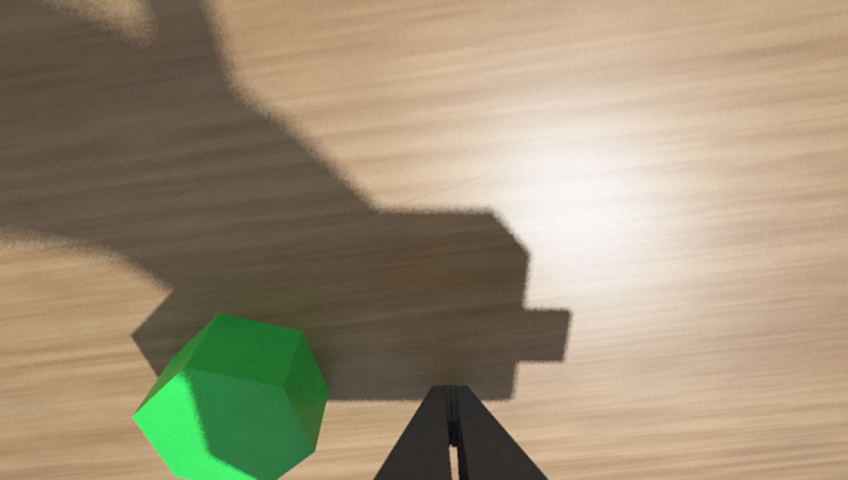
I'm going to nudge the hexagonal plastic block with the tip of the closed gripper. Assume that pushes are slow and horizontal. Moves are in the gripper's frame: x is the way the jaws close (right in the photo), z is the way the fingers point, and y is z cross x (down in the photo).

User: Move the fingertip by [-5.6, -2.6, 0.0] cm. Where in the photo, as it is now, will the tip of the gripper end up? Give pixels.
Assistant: [263, 332]

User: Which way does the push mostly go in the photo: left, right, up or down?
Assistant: left

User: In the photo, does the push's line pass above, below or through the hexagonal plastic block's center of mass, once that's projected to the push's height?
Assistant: Above it

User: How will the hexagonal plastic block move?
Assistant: It slides, and turns counterclockwise by about 30° (seen from above).

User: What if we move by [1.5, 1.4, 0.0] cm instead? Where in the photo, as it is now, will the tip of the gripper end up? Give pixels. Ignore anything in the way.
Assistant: [492, 428]
